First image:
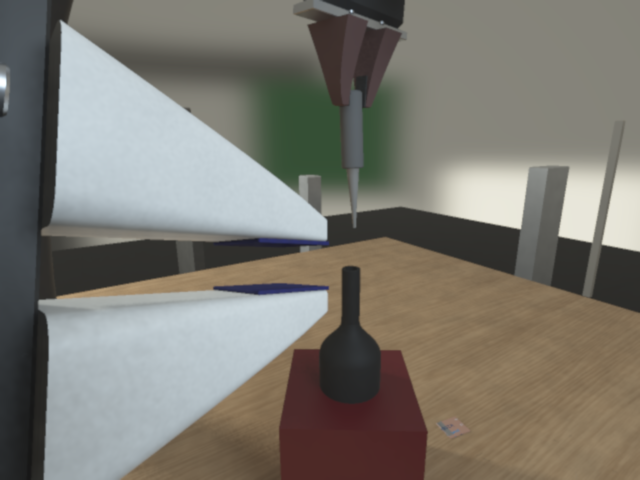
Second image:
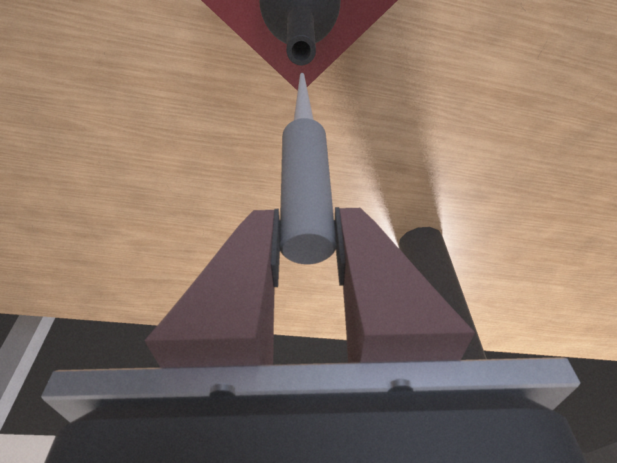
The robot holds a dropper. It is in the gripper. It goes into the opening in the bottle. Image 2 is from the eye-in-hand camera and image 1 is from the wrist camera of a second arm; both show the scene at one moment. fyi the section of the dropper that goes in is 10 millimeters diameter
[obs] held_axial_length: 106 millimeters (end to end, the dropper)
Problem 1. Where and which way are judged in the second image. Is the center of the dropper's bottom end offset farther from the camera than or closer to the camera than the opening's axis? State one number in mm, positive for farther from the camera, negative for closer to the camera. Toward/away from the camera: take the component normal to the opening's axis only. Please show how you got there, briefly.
The second image: tip at (302, 74), opening at (301, 50)
The first image: tip at (354, 227), opening at (351, 268)
Let g be the gap along the axis, d the offset away from the second image's camera, and s the offset to the right in the second image
s ≈ 0.1 mm
In the second image it looks 10.4 mm out along the axis: 0.37 g + 0.93 d = 10.4
In the first image it looks 33.6 mm out along the axis: 0.95 g + 0.21 d - 0.25 s = 33.6
Solving: g = 36.1 mm, d = -3.2 mm
Final answer: -3.2
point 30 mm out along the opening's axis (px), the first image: (351, 234)
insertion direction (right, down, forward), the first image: [0.01, 0.97, 0.25]
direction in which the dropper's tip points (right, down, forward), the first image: [0.05, 0.98, 0.22]
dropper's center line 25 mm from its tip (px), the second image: (303, 103)
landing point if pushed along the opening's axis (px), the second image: (301, 45)
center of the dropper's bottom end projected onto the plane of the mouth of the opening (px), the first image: (353, 269)
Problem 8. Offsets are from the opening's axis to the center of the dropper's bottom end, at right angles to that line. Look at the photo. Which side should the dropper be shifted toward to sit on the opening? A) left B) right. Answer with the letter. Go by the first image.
A
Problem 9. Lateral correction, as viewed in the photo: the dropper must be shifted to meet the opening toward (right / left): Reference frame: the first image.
Left
